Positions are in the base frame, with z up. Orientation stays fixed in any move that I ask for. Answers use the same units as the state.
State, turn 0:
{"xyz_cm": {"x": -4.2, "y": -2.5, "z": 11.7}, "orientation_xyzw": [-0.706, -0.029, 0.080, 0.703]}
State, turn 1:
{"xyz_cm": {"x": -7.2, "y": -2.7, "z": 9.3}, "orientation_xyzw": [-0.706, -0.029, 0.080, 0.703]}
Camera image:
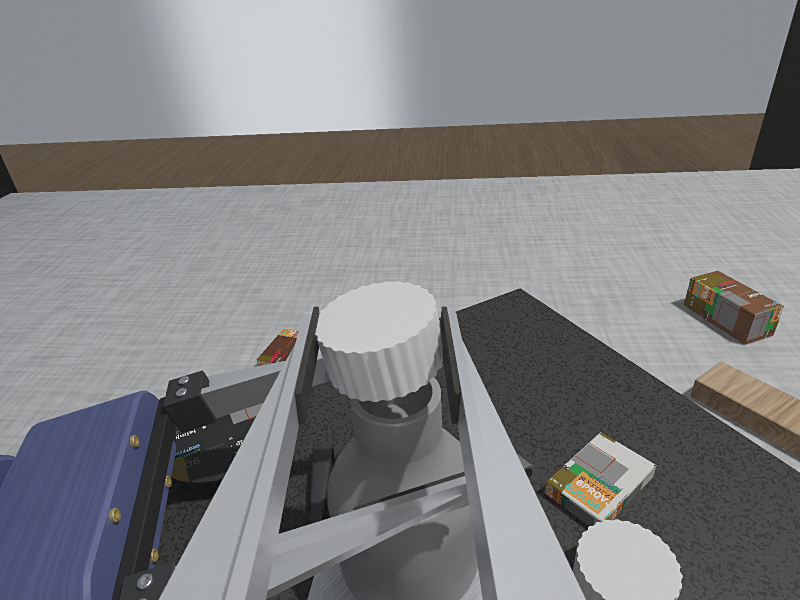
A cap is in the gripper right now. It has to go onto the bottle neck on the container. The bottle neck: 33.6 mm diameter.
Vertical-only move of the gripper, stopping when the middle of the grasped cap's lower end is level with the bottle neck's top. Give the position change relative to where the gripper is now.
{"x": 0.0, "y": 0.0, "z": -1.7}
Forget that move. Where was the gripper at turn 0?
{"x": -4.2, "y": -2.5, "z": 11.7}
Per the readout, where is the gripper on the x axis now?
-7.2 cm
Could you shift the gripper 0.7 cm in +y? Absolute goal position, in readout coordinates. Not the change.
{"x": -7.2, "y": -2.0, "z": 9.3}
